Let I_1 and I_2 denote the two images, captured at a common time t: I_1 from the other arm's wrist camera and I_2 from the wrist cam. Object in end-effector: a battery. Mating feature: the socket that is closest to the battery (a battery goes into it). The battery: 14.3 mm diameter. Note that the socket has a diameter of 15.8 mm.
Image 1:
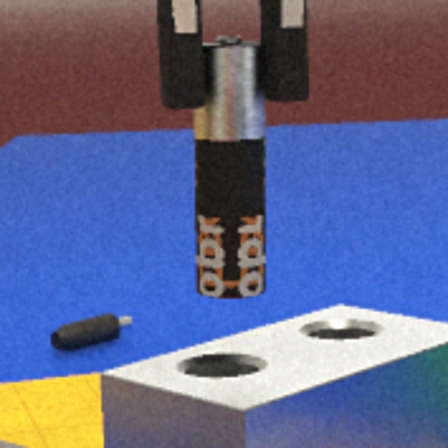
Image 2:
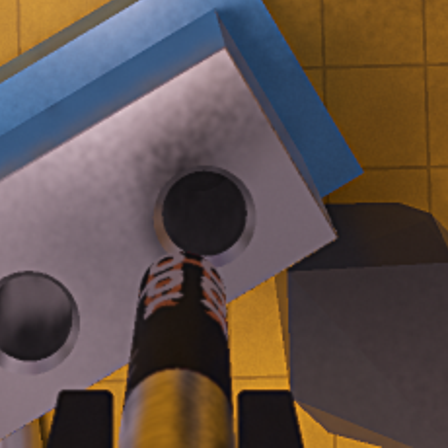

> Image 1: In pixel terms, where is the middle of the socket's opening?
(221, 365)
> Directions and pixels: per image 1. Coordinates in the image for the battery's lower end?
(231, 291)
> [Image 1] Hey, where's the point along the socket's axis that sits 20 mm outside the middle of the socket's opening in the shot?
(218, 268)
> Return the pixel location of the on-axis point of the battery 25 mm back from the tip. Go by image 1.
(230, 170)
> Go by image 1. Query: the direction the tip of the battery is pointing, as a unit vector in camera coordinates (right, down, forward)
[0.02, 0.97, 0.25]
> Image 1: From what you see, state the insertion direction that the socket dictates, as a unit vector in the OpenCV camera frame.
[0.05, 0.97, 0.26]
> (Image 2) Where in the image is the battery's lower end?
(182, 294)
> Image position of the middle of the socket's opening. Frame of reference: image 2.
(204, 217)
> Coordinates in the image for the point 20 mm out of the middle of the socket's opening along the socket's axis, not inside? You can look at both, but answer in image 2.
(209, 271)
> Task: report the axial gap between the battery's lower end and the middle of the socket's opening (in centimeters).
1.3 cm
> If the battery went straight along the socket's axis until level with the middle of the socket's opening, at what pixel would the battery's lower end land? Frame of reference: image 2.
(181, 255)
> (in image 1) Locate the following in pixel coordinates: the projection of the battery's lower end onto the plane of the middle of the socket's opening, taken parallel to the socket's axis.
(233, 354)
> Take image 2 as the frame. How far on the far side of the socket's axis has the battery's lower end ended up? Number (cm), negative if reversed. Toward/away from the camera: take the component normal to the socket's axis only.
+0.7
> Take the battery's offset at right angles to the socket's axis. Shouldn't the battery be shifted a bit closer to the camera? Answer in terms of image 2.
Yes
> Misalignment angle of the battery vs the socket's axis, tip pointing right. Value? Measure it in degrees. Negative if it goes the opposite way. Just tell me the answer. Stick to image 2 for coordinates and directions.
+1.4
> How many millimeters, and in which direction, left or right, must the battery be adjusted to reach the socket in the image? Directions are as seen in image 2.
5 mm, right
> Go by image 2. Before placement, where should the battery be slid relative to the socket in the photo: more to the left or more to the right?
It should be slid more to the right.
